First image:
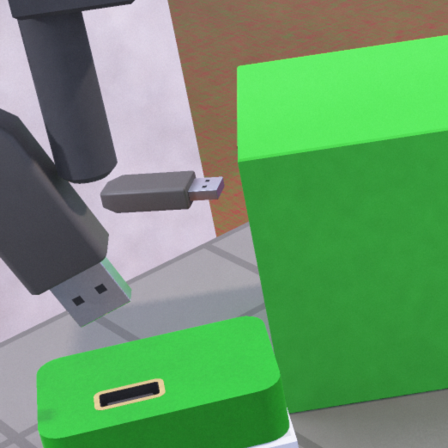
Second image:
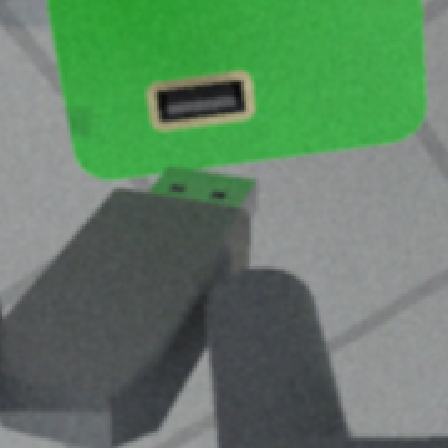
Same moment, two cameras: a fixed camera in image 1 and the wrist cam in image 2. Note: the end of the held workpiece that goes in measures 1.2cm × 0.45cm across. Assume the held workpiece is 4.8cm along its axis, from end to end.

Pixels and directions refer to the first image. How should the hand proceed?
Tilt the held workpiece's tail end 22° right, pivoting on its tip. Twist it 8° counterclockwise, as seen from its tail end. Move the held workpiece 3 mm away from the camera. Then push it straight in.
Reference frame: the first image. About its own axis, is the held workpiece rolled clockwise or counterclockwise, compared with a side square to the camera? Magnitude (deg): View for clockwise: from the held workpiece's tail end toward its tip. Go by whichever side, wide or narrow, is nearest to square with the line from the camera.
clockwise, 22°
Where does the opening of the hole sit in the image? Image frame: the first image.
(129,394)
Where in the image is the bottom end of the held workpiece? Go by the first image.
(106,308)
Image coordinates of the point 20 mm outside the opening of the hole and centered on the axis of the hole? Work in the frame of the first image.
(108,313)
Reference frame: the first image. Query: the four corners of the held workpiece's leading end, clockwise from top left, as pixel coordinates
(82,316), (132,289), (131,301), (80,328)
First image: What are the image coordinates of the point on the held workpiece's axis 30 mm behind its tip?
(16,197)
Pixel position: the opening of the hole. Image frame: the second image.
(201,101)
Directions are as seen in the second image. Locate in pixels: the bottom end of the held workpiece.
(212,187)
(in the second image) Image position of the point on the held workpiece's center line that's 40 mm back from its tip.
(87,363)
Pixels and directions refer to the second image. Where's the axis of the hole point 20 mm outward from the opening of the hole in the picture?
(208,155)
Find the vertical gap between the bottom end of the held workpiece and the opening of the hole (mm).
23 mm
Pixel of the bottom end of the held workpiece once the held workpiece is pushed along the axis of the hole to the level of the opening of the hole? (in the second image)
(203,122)
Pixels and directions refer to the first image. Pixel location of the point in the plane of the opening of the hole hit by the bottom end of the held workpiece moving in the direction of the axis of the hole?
(130,402)
